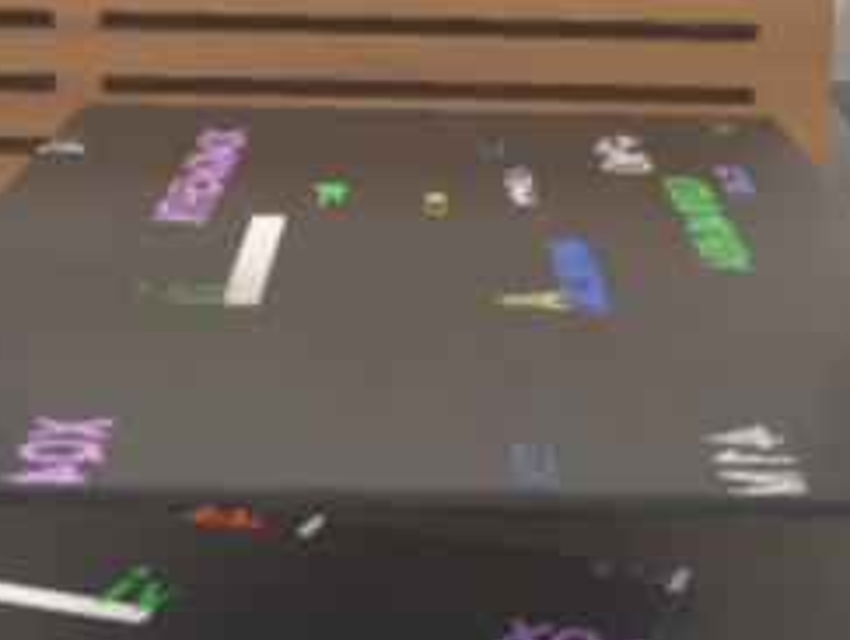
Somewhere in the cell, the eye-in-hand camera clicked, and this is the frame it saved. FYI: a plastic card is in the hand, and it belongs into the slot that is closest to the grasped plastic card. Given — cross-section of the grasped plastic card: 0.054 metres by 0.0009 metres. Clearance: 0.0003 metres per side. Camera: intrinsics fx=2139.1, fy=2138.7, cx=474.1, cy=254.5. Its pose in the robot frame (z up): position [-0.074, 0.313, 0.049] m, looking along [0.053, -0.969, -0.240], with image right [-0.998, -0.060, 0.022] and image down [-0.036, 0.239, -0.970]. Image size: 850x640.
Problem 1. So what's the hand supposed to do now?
It's lined up and straight, so push it straight in.
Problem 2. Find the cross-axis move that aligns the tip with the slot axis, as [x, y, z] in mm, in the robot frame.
[0.0, 0.0, 0.0]
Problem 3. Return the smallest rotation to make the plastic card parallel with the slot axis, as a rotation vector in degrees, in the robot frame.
[0, 0, 0]
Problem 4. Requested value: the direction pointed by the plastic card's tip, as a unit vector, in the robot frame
[0.08, -1.00, 0.00]
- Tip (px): (428, 114)
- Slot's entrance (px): (429, 90)
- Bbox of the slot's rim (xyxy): [110, 75, 746, 105]
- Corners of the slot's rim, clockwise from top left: (110, 75), (746, 87), (745, 105), (110, 93)
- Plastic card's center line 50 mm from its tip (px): (426, 273)
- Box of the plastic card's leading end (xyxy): [100, 102, 754, 126]
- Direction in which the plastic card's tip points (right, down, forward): [-0.02, -0.24, 0.97]
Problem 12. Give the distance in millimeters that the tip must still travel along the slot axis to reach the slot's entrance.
Unclear from nearly end-on: probably 6 to 25 mm. A look from the side would help.
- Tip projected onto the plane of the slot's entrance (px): (429, 90)
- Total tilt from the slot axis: 0 degrees
